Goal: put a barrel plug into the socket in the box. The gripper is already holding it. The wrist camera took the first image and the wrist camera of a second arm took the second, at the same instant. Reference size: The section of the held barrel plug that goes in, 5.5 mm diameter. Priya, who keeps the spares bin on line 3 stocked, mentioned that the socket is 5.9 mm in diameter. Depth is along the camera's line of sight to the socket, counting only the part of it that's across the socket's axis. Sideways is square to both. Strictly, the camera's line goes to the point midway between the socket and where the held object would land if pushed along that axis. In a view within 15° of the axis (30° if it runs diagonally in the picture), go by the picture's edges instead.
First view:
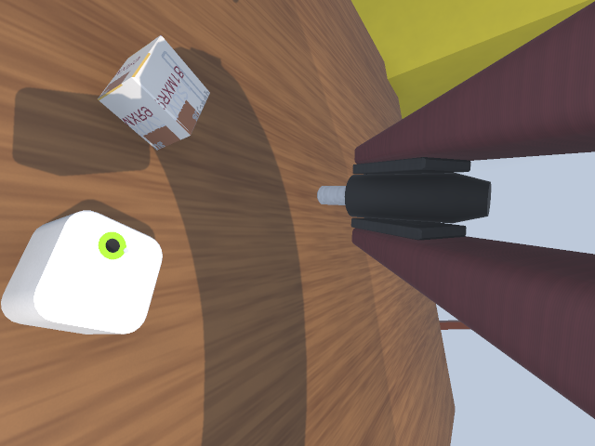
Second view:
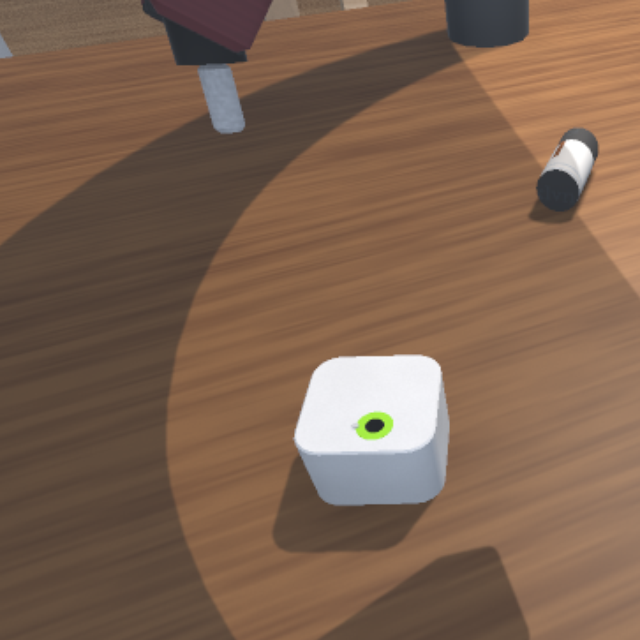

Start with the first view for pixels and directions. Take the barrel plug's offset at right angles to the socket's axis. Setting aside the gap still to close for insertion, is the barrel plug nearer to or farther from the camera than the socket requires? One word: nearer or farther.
farther

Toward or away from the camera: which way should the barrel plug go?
Toward the camera

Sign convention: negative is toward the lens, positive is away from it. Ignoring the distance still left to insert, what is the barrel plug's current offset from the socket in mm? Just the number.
10

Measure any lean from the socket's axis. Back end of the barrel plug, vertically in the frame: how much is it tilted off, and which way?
13°, down

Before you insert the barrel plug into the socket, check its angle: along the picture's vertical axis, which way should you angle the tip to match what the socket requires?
Down

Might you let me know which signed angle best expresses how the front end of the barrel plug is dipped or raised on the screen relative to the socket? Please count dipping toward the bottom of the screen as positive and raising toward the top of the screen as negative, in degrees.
-13°

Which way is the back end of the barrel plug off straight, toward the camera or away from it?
Toward the camera, by 8°.

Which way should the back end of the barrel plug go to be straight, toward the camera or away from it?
Away from the camera, by 8°.

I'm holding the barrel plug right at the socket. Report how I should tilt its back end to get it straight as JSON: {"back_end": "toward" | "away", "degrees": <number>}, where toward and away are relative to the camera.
{"back_end": "away", "degrees": 8}
